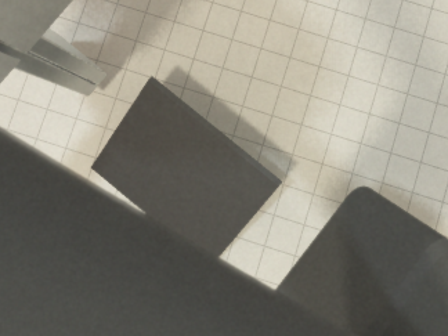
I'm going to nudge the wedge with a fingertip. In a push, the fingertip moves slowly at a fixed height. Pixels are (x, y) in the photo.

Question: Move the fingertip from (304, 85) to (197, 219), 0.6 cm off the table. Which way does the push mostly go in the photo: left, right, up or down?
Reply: down

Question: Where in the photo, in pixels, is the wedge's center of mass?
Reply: (192, 162)

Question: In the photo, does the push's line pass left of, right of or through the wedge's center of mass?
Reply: Right of it

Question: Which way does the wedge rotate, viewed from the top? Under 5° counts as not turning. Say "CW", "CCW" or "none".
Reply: CW
